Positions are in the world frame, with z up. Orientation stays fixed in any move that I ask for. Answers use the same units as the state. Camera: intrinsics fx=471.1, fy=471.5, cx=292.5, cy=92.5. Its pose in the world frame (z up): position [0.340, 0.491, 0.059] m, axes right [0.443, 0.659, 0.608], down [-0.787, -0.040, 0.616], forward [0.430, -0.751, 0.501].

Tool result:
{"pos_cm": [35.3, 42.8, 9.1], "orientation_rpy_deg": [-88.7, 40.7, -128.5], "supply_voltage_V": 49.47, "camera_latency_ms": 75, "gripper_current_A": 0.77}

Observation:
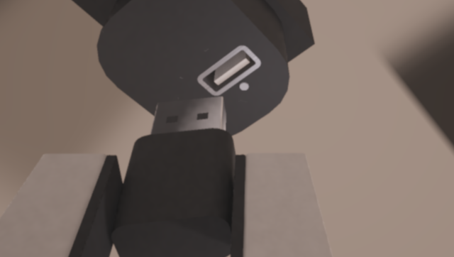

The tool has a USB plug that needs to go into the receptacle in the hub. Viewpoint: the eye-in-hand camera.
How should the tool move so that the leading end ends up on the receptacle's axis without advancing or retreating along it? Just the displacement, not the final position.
[0.1, 0.1, 0.7]
